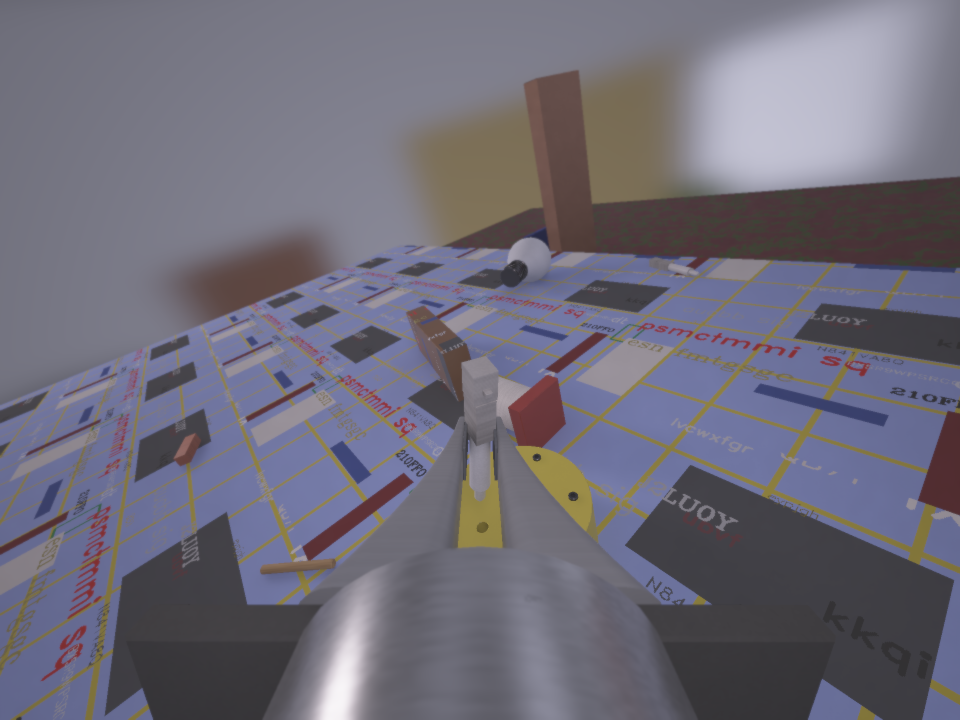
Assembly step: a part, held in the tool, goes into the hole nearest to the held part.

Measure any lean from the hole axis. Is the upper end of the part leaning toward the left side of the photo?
No
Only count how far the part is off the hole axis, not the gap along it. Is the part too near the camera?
No
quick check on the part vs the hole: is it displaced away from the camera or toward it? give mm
away from the camera, 1.5 mm
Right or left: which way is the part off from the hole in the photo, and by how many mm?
Right, 3.2 mm
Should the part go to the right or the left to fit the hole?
It should go to the left.
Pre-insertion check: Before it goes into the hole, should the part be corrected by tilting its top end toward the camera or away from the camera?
Its top end should be tilted 10° away from the camera.
